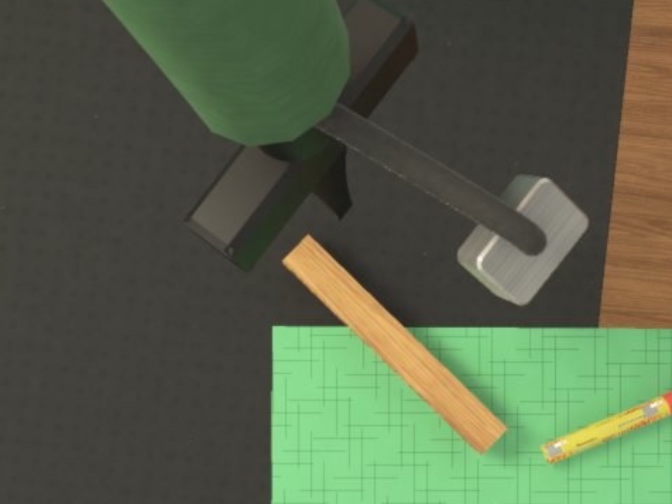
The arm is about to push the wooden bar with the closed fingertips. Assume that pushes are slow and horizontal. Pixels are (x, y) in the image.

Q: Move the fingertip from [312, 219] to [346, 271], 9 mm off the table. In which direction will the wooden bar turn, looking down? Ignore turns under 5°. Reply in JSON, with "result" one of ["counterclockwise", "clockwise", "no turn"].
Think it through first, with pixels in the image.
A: In the image, it goes mostly down.
The center of mass is at [393, 344].
The push's line passes through the center of mass.
Pushing down, through the center of mass, slides it with almost no turn.
Answer: {"result": "no turn"}
